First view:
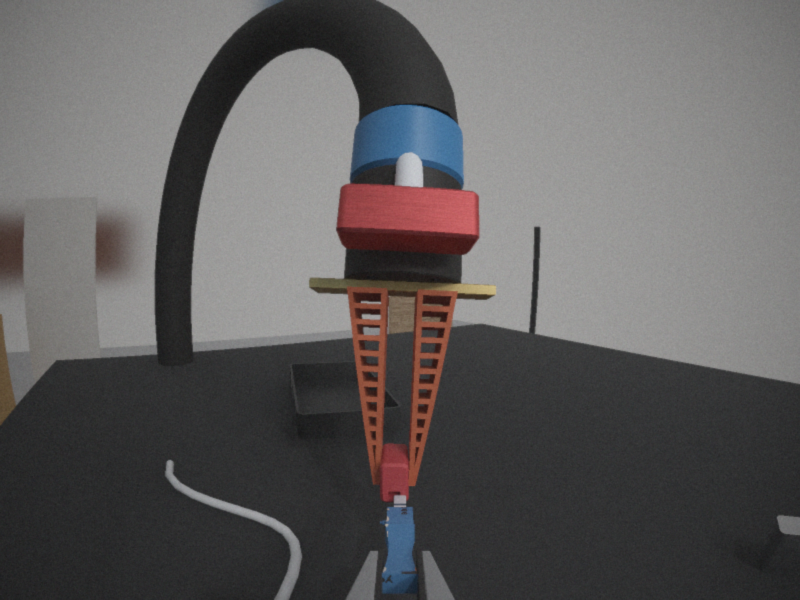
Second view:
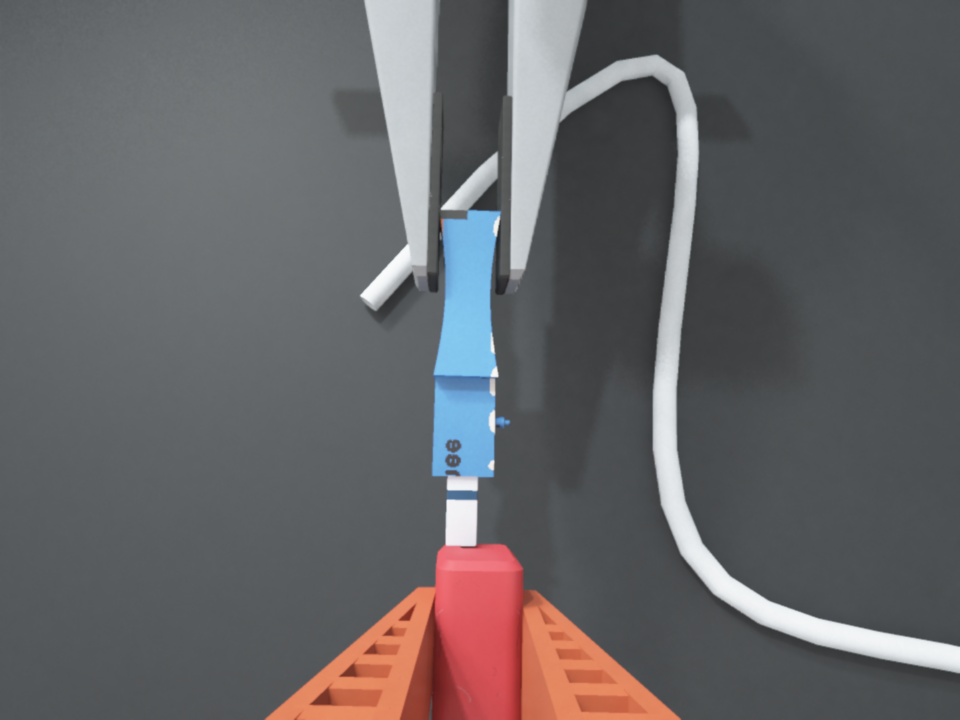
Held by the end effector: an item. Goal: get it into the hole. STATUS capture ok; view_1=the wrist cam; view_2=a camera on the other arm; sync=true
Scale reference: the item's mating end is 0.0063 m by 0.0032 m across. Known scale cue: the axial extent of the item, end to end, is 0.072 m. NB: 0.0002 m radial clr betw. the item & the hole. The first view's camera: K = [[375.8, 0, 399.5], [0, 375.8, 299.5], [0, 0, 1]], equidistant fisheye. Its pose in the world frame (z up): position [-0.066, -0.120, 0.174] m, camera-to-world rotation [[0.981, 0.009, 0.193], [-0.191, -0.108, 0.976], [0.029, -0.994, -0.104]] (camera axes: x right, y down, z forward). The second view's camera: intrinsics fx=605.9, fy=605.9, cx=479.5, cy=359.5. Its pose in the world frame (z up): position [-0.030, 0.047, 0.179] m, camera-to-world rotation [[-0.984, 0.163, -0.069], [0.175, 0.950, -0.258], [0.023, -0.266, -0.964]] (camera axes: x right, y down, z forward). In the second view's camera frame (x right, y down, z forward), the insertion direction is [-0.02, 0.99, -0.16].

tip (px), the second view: (460, 544)
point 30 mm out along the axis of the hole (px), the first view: (393, 523)
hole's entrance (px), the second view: (476, 547)
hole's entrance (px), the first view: (394, 494)
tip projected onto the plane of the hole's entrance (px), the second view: (460, 545)

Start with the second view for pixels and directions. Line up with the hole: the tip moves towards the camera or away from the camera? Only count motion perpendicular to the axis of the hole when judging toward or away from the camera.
towards

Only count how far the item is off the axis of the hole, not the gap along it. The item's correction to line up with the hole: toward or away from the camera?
Toward
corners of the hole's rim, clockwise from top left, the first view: (388, 491), (400, 491), (400, 497), (388, 497)
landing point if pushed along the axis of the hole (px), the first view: (400, 497)

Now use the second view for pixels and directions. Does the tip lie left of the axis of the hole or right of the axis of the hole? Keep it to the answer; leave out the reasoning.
left

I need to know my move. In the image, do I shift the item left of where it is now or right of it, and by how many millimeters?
Right of it, 3.3 mm

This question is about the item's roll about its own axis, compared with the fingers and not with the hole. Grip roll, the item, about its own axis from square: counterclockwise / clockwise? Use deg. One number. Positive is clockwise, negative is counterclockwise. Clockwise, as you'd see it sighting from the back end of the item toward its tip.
0
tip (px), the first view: (400, 497)

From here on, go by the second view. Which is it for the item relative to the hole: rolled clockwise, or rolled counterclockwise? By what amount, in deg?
0°
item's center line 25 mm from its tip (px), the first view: (400, 522)
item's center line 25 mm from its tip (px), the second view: (464, 424)
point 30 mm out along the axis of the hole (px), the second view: (479, 401)
